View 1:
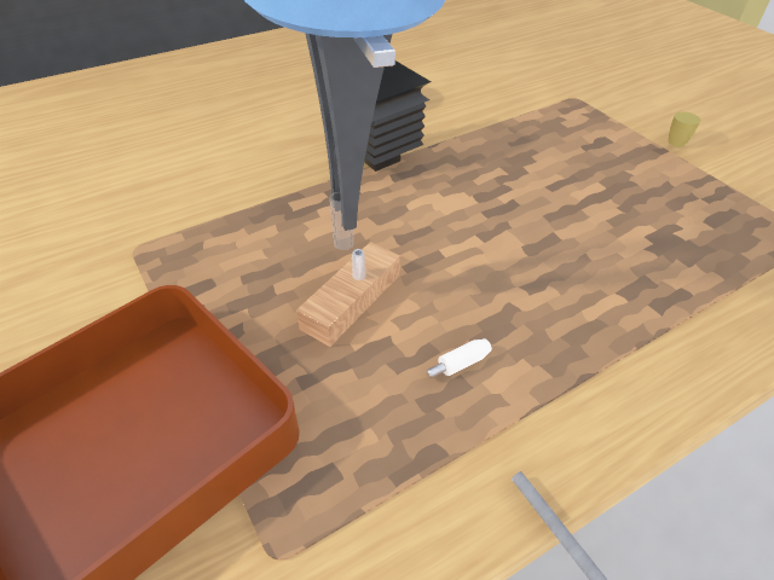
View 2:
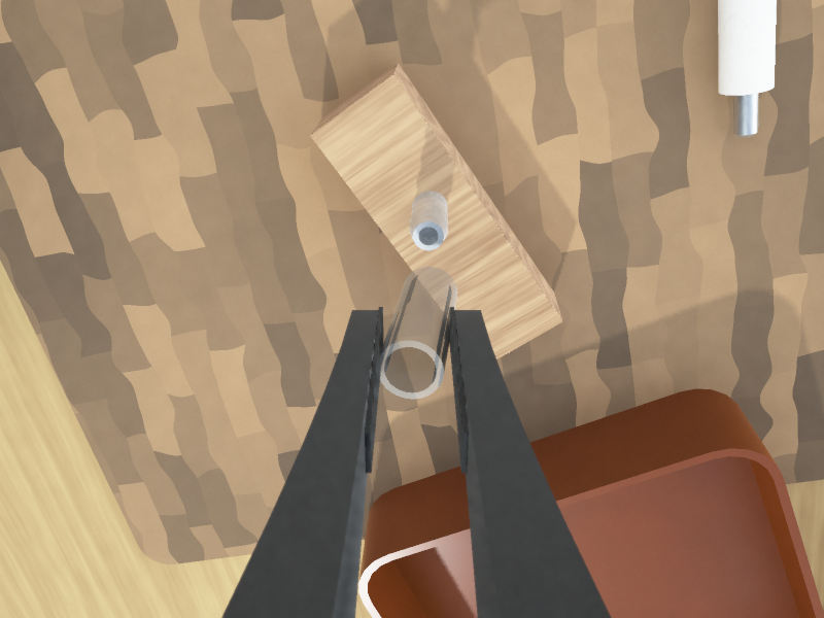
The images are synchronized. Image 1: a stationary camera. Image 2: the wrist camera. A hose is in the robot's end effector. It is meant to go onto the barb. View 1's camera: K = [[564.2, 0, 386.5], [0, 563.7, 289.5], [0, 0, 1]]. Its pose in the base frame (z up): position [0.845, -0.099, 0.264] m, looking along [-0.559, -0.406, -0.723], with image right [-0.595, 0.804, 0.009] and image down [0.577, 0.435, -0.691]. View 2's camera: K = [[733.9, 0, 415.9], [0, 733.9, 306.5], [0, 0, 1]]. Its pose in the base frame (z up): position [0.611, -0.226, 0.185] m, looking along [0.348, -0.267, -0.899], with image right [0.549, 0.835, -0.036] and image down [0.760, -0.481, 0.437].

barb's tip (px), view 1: (358, 252)
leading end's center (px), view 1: (344, 244)
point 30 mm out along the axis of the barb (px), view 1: (356, 212)
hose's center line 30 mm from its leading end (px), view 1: (340, 199)
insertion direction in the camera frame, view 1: [-0.01, 0.69, 0.72]
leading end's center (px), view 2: (430, 291)
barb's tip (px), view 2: (428, 236)
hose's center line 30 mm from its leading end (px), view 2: (411, 364)
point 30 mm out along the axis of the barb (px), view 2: (424, 295)
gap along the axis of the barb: 10 mm
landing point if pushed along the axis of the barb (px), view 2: (431, 272)
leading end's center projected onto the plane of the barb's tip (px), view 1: (344, 256)
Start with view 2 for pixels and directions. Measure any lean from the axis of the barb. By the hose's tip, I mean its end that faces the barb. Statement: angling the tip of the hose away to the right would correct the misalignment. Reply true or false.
false
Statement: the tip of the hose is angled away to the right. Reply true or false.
true
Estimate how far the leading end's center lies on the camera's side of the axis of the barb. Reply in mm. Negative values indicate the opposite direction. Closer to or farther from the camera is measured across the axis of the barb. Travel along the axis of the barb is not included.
-9
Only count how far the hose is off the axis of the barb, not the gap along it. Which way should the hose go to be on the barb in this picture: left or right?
left
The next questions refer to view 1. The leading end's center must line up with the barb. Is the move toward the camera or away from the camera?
away
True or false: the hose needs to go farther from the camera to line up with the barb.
True
